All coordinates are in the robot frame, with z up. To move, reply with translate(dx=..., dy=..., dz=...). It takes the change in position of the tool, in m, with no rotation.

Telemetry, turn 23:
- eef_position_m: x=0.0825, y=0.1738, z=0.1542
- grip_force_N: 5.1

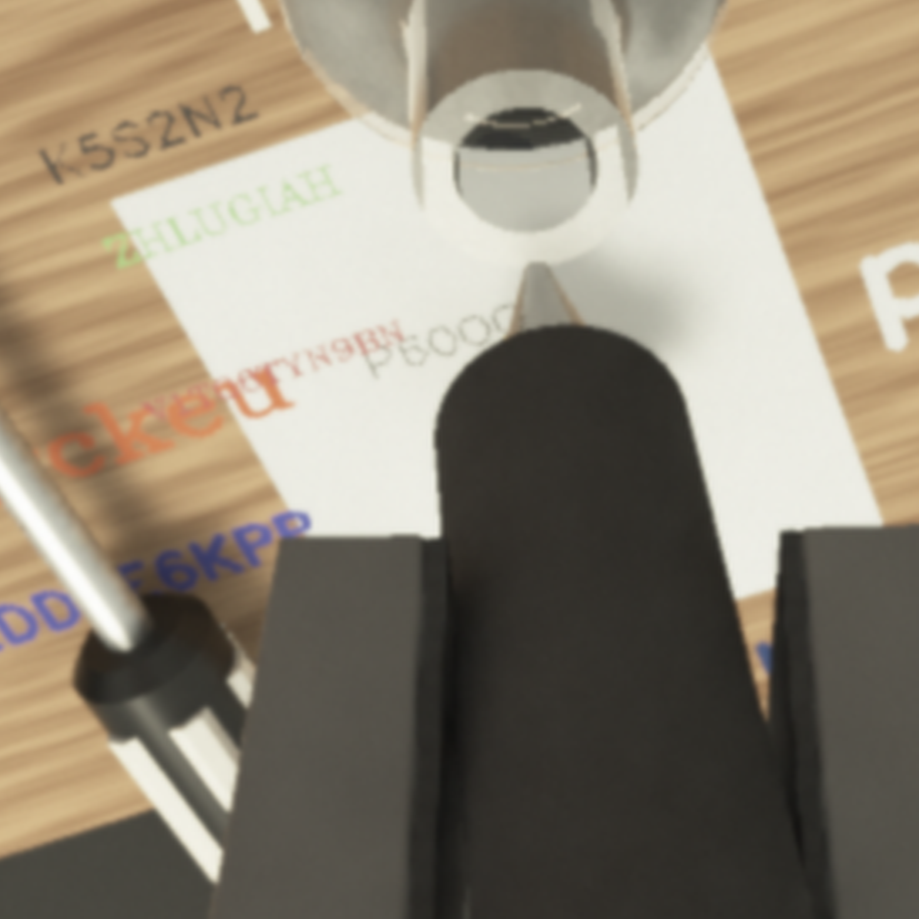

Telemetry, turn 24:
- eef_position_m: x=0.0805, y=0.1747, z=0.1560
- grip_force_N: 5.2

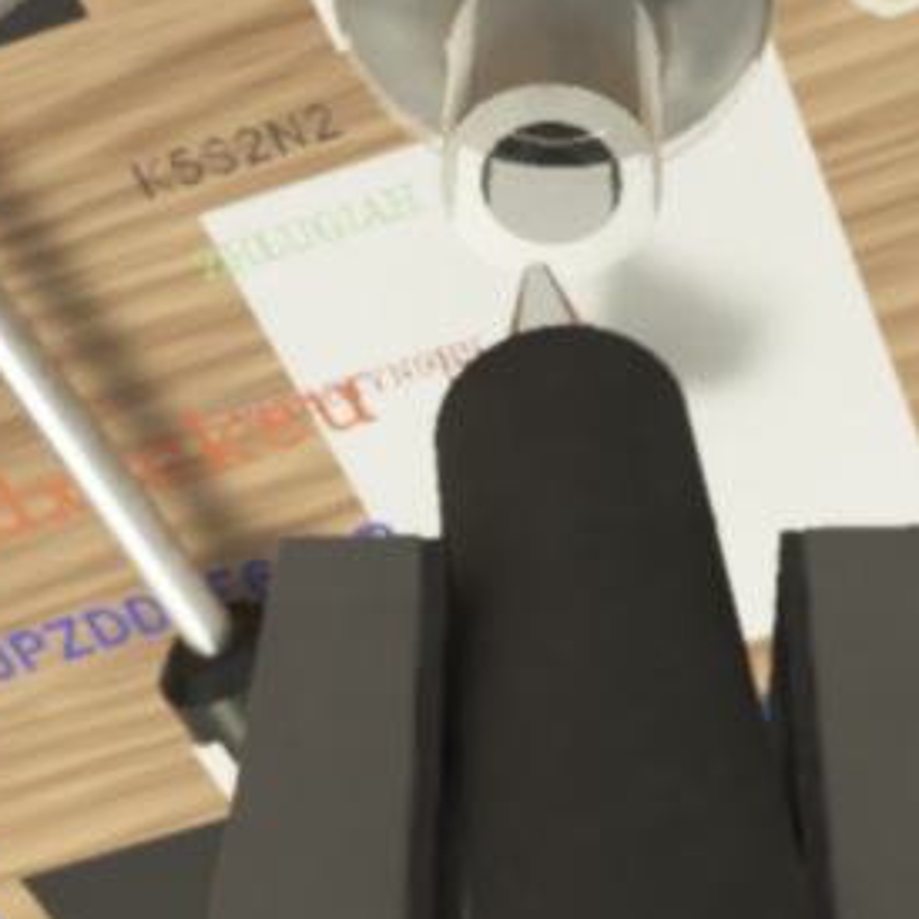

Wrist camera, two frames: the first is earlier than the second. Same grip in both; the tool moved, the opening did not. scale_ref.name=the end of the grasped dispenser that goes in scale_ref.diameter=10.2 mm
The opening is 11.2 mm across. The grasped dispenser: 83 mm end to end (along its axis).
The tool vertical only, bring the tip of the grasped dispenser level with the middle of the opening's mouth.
translate(dx=0.0000, dy=0.0000, dz=-0.0137)
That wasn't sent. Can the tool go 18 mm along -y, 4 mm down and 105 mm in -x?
translate(dx=-0.1050, dy=-0.0180, dz=-0.0040)
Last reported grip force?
5.2 N
